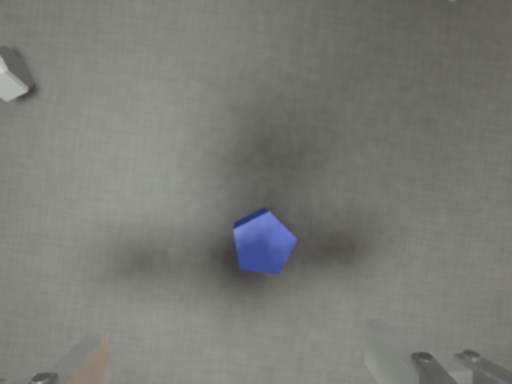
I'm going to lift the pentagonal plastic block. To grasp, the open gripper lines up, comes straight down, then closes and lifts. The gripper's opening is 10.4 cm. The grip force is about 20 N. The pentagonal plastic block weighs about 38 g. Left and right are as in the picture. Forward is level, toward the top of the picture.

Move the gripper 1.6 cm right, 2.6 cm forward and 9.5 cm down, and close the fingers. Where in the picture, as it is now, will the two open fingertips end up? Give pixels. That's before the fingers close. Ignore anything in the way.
[186, 241] and [333, 237]

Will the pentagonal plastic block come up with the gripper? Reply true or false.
true

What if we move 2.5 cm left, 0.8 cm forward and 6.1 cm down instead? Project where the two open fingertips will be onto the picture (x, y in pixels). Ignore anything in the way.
[107, 284] and [284, 278]

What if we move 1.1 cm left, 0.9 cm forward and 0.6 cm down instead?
[87, 327] and [335, 316]

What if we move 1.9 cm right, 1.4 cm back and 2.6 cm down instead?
[170, 351] and [379, 340]
